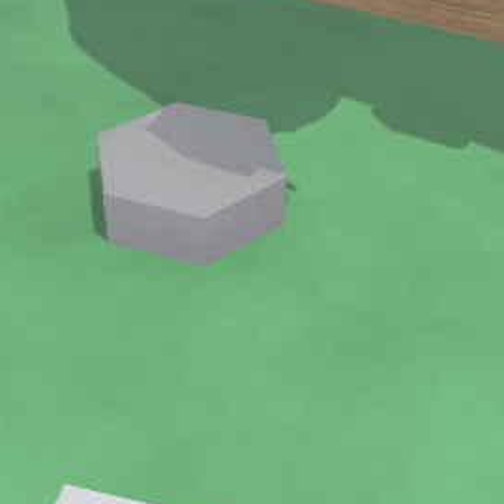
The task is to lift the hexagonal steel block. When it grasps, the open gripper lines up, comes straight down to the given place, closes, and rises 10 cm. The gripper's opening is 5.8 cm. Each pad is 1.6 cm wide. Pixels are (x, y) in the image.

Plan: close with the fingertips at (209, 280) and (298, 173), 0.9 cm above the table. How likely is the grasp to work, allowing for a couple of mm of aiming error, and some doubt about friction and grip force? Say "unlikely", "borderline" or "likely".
unlikely
